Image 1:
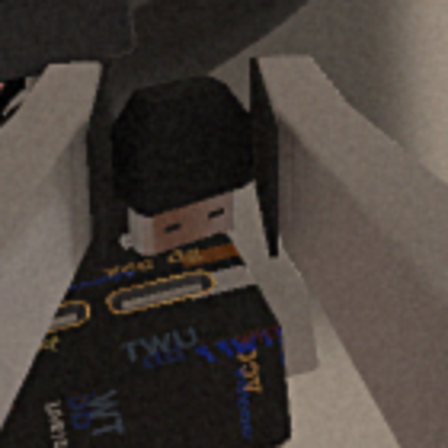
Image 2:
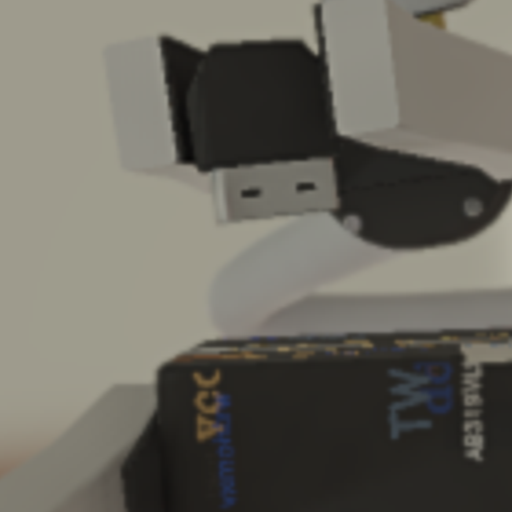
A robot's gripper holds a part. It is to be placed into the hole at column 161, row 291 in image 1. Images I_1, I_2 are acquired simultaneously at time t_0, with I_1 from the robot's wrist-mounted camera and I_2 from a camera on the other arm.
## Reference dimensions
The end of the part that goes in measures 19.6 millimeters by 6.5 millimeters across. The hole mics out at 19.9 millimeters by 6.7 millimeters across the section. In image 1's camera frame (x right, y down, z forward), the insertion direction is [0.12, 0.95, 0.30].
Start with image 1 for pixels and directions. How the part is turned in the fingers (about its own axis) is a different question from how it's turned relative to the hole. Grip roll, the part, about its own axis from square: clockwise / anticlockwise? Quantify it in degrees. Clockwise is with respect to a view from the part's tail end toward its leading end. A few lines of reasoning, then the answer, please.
Across its leading end, its midline runs from [134, 250] to [232, 217]
Square in the fingers, that would run from [128, 235] to [242, 231]
So it's rolled about 31° anticlockwise
Answer: 31 degrees anticlockwise
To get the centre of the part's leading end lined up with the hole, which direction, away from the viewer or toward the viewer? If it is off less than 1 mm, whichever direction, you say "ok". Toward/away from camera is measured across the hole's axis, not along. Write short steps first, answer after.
Image 1: leading end at [185, 233], hole at [161, 291]
Image 2: leading end at [277, 217], hole at [300, 347]
Let g be the gap along the axis, d the offset away from image 1's camera, and s the offset to the right in image 1
s ≈ 5.7 mm
In image 1 it looks 8.8 mm out along the axis: 0.83 g + 0.56 d - 0.01 s = 8.8
In image 2 it looks 20.8 mm out along the axis: 1.0 g - 0.09 d + 0.02 s = 20.8
Solving: g = 19.5 mm, d = -13.1 mm
Answer: Away
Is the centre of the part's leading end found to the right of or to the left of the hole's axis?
Right
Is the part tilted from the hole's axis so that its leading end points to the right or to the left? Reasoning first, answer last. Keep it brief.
Leading end at [185, 233]
20 mm back along its center line: [181, 125]
If it were straight, that would be at [170, 126]
The difference has a component of 11.2 px to the right
At about 6.07 px/mm, that's 11.2 / 6.07 = 1.8 mm
Its tail end leans asin(1.8 / 20) = 5° that way, so its leading end points to the left
Answer: Left
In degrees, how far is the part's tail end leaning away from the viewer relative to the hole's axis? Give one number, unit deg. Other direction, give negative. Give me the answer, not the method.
1
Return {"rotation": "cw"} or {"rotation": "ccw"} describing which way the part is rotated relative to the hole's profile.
{"rotation": "ccw"}
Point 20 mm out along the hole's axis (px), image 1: [148, 199]
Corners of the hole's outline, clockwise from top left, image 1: [108, 294], [206, 270], [215, 289], [113, 314]
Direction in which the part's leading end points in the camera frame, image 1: [0.03, 0.96, 0.28]
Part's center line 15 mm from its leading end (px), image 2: [264, 121]
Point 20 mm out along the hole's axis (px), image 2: [294, 209]
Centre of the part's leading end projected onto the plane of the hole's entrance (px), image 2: [283, 339]
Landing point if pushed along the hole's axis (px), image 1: [198, 329]
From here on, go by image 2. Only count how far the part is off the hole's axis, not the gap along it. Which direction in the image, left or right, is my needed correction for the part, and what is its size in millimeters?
Right, 2.5 mm
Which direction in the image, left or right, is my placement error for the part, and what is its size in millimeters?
Left, 2.5 mm
